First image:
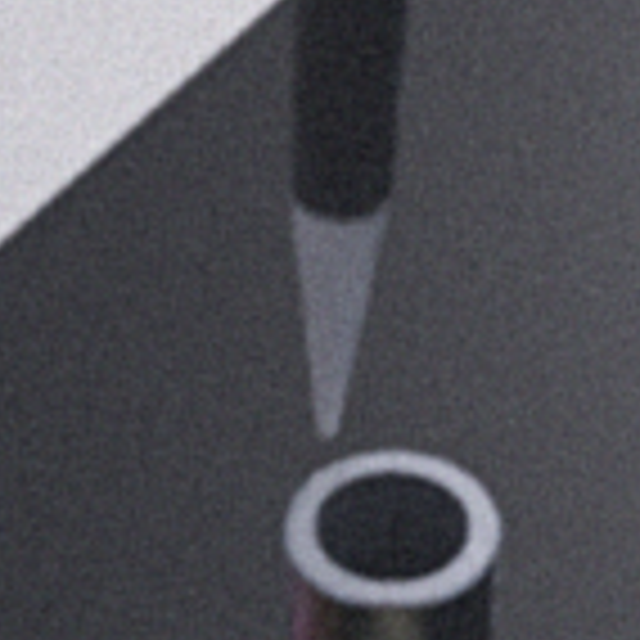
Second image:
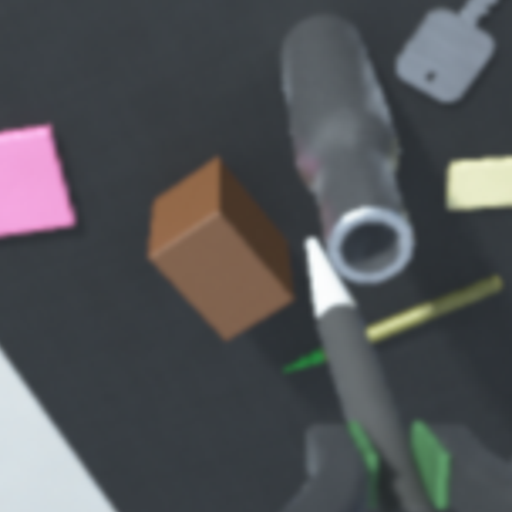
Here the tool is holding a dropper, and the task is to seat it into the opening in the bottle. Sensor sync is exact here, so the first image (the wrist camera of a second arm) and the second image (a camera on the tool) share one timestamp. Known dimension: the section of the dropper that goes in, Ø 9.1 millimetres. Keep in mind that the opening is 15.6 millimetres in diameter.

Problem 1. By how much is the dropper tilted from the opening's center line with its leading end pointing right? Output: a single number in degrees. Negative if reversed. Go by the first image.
-3.0
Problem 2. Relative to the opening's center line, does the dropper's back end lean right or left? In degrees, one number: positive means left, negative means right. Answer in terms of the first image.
-3.0
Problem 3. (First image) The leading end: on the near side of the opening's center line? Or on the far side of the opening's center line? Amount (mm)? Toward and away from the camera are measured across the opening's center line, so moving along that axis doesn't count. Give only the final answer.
far side, 13.3 mm
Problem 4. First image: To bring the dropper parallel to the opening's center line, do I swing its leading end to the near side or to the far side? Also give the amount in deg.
near side, 4.6 deg
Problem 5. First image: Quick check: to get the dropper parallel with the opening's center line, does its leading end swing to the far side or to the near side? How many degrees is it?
near side, 4.6 deg
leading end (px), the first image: (326, 430)
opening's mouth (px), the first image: (392, 525)
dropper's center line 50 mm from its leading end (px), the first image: (349, 39)
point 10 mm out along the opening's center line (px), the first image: (393, 452)
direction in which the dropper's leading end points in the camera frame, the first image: [-0.01, 0.58, 0.81]
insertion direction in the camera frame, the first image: [0.04, 0.65, 0.76]
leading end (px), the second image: (311, 241)
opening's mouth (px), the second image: (370, 247)
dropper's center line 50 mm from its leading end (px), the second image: (355, 365)
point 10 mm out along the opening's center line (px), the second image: (376, 269)
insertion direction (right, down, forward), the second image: [0.01, -0.59, 0.81]
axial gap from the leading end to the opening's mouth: 0.2 mm
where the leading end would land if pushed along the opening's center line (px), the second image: (311, 241)
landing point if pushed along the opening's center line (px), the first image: (326, 431)
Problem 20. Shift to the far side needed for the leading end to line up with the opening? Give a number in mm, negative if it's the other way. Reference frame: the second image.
5.4
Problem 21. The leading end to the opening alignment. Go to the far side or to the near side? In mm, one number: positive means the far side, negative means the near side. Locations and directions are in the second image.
5.4
